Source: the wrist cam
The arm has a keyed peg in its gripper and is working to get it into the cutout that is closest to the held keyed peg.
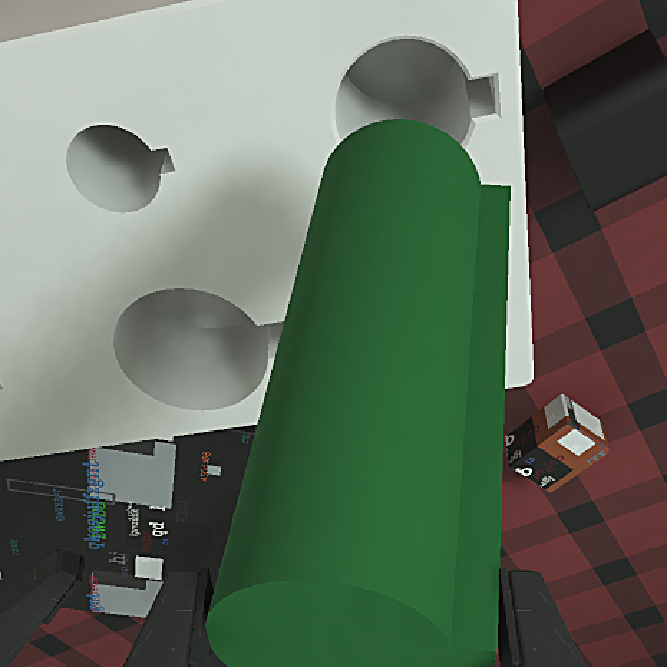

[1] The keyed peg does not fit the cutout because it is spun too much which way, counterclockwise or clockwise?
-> clockwise
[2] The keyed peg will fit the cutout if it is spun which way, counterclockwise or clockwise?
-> counterclockwise
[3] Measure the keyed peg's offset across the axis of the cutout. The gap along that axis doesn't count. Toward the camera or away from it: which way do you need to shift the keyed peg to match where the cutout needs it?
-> Away
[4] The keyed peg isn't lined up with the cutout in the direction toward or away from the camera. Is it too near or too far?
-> Too near
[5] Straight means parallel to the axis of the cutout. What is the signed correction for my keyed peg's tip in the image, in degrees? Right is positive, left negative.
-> -7°
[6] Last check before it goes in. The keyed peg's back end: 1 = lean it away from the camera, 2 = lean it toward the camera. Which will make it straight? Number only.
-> 2
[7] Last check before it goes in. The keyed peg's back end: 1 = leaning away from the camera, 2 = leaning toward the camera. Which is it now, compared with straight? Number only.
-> 1
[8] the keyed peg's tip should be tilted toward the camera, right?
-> no
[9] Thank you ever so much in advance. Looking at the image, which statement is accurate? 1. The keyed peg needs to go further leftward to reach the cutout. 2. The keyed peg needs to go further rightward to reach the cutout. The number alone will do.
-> 2
